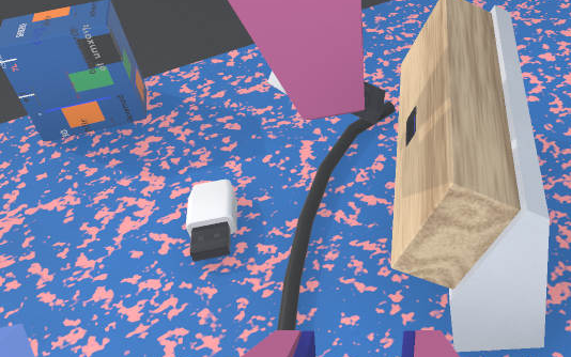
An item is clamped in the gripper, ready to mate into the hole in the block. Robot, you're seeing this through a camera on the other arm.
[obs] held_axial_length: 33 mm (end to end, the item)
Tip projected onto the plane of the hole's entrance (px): (413, 121)

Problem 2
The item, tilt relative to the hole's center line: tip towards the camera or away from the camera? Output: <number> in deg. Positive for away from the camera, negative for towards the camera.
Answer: -2
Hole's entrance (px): (411, 126)
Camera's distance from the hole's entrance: 21.0 cm

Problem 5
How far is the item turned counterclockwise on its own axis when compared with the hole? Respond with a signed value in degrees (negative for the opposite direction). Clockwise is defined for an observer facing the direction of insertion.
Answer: -1

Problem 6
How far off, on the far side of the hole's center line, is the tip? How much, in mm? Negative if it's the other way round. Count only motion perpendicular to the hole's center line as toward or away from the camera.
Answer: -1.0
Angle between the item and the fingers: 55°

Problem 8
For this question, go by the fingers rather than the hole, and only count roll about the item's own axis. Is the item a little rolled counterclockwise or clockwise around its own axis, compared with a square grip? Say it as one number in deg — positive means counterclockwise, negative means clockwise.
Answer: -7
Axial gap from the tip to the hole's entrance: 10.9 mm

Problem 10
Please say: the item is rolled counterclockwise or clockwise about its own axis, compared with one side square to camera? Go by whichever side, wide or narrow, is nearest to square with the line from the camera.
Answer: Clockwise
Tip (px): (381, 107)

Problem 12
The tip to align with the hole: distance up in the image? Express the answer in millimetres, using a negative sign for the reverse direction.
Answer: -1.6

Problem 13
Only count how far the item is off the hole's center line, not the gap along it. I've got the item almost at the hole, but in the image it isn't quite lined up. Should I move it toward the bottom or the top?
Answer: bottom
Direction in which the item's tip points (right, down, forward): [0.89, 0.37, 0.27]
